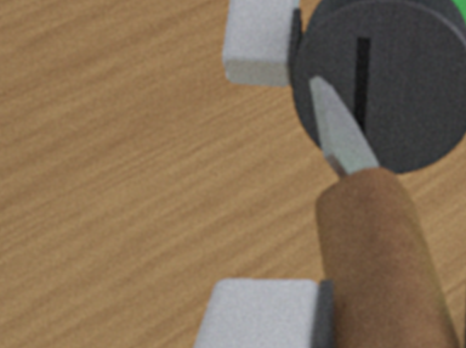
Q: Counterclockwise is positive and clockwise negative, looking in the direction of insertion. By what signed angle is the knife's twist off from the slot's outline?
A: +34°

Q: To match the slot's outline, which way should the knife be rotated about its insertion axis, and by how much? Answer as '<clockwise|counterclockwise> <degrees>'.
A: clockwise 34

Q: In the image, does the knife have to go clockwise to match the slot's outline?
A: Yes.

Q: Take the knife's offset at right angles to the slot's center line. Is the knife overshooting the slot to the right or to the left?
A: left

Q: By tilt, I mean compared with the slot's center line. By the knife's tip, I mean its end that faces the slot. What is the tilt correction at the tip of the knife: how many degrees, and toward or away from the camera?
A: 4° away from the camera

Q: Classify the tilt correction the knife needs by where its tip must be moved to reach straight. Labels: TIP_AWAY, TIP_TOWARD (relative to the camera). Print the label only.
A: TIP_AWAY

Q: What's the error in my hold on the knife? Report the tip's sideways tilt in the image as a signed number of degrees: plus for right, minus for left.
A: -10°

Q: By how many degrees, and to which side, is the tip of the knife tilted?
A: 10° to the left
